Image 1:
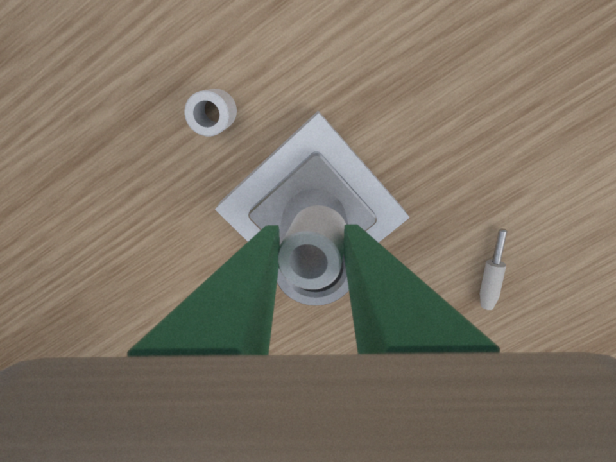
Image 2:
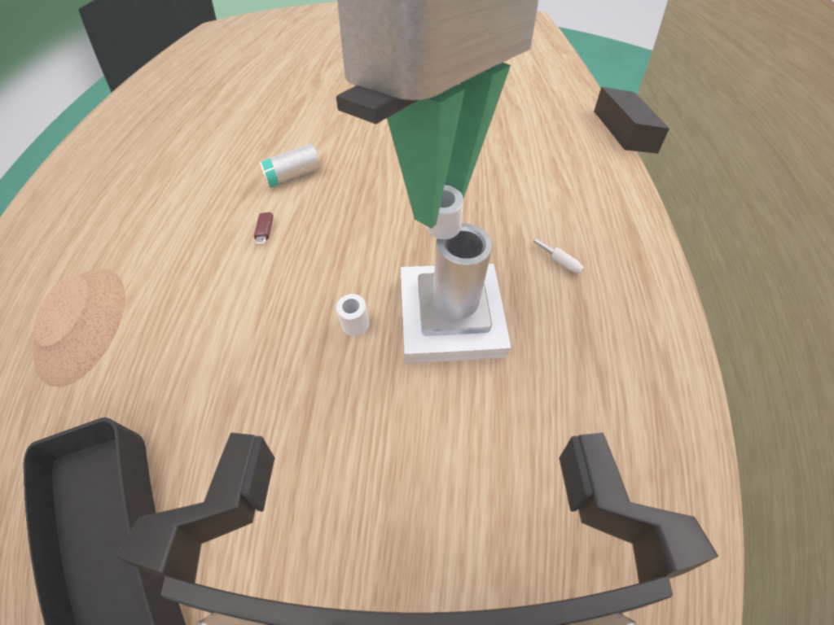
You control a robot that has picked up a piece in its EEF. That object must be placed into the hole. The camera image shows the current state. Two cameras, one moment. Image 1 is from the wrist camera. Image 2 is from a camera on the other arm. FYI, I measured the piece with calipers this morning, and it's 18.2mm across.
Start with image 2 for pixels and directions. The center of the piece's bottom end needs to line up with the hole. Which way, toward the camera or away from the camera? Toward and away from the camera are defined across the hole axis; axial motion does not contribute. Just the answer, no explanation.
Toward
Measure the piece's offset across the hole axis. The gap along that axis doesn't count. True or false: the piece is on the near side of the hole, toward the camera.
False
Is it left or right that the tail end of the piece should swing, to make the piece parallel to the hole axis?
Right
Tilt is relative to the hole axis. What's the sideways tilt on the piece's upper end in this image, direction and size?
Left, 2°
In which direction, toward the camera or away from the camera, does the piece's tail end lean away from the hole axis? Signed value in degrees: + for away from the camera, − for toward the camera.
-10
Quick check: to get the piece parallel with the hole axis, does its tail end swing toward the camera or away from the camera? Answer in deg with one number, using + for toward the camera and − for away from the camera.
-10
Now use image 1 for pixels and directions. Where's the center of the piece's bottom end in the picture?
(319, 232)
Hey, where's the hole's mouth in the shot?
(315, 268)
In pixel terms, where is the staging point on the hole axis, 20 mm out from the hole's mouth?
(316, 297)
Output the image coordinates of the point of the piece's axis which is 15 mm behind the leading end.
(311, 252)
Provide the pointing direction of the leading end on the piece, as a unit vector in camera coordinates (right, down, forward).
[0.16, -0.39, 0.91]
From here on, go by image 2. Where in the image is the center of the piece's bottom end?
(443, 224)
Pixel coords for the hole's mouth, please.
(464, 242)
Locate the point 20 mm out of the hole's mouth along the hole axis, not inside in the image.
(468, 213)
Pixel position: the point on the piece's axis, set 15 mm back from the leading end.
(443, 206)
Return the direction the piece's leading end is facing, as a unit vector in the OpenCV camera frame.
[0.05, 0.38, 0.92]
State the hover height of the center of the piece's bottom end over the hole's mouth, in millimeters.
2.6
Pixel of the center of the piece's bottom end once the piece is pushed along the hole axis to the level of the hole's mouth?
(443, 228)
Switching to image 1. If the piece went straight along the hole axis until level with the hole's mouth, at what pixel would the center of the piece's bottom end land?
(319, 229)
